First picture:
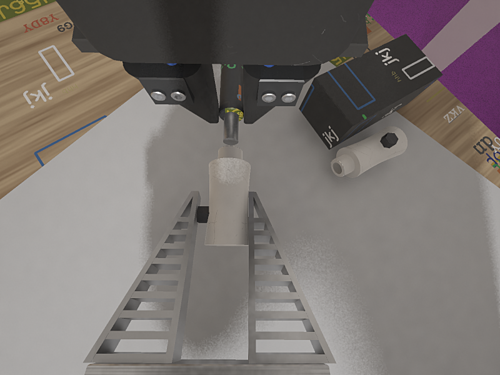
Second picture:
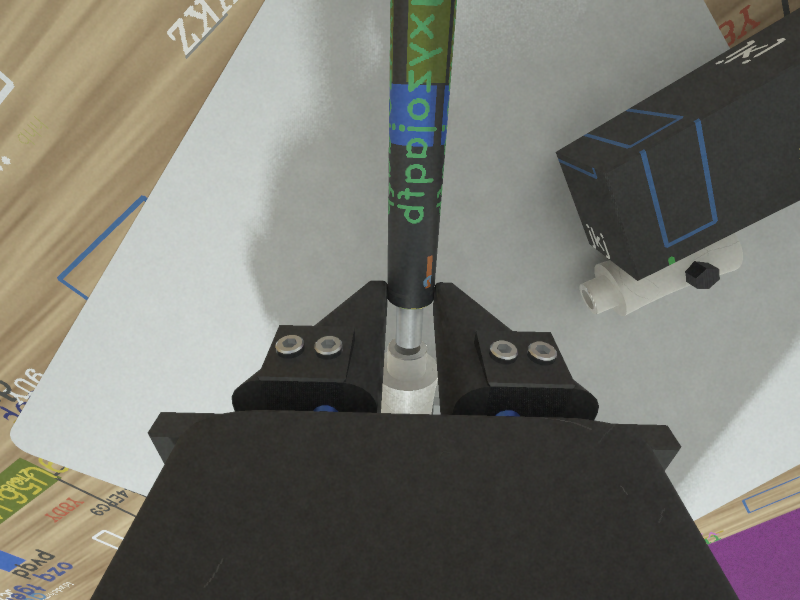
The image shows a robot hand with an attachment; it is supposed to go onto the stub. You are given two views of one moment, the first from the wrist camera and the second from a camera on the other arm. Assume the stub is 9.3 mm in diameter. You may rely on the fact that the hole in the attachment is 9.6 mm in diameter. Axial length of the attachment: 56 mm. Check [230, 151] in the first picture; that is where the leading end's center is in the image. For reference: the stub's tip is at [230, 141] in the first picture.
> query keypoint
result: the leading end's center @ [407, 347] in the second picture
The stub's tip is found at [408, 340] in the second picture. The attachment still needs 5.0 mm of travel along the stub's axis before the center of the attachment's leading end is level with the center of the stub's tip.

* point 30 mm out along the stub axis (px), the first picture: [229, 189]
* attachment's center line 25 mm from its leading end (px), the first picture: [229, 190]
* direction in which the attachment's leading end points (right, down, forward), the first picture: [0.01, -0.97, 0.26]
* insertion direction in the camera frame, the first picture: [0.01, -0.97, 0.26]
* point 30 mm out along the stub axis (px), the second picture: [405, 402]
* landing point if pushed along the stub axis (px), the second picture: [407, 336]
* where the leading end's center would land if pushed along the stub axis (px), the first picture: [230, 143]
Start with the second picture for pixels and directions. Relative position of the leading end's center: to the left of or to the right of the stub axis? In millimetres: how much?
0 mm
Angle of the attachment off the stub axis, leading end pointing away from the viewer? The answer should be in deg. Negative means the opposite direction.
0
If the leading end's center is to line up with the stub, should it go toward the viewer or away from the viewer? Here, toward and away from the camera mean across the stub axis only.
toward
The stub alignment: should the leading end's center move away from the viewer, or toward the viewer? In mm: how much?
3 mm toward
